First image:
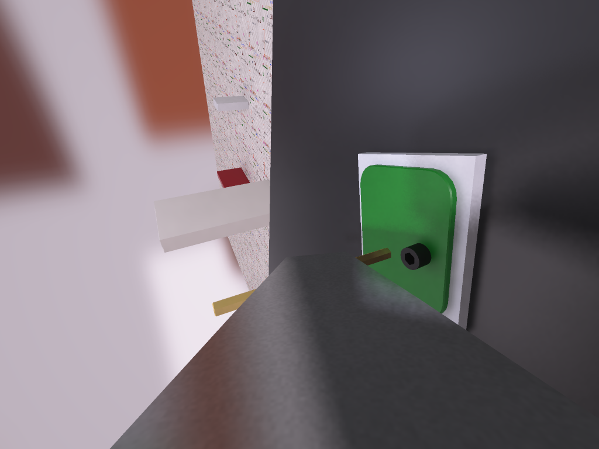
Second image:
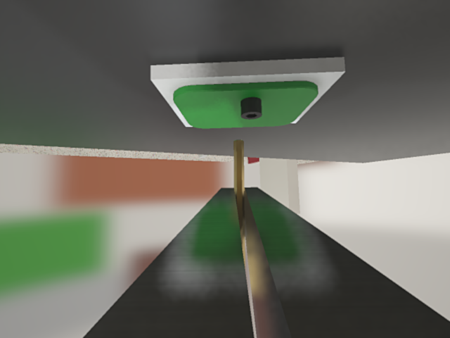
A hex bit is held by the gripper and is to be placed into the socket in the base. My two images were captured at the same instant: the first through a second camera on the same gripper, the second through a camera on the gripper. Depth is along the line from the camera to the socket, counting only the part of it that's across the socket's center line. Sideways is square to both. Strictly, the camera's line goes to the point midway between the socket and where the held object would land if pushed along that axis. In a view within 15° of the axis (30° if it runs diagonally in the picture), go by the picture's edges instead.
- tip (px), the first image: x=387, y=252
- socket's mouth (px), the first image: x=409, y=258
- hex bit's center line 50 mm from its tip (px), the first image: x=239, y=301
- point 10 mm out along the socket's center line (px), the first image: x=387, y=267
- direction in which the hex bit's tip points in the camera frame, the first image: [0.91, -0.22, 0.35]
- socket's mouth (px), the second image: x=251, y=115
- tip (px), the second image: x=238, y=140
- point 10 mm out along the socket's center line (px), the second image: x=252, y=141
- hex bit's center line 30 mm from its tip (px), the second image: x=239, y=218
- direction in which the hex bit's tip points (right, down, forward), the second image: [-0.01, -1.00, 0.06]
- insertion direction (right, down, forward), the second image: [-0.02, -0.99, 0.10]
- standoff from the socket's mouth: 9.6 mm
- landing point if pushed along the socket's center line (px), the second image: x=237, y=116
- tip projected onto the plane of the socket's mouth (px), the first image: x=409, y=244
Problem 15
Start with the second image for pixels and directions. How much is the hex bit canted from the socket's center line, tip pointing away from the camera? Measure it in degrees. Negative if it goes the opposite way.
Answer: -2
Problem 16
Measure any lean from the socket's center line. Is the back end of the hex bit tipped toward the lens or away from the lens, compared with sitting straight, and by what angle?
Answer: Away from the lens, 2°
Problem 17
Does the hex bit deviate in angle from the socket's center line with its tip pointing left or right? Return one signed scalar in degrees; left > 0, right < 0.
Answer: -1
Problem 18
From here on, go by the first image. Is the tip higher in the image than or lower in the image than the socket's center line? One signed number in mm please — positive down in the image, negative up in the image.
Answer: -4.5
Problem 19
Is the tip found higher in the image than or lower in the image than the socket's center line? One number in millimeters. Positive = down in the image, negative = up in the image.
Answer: -4.5
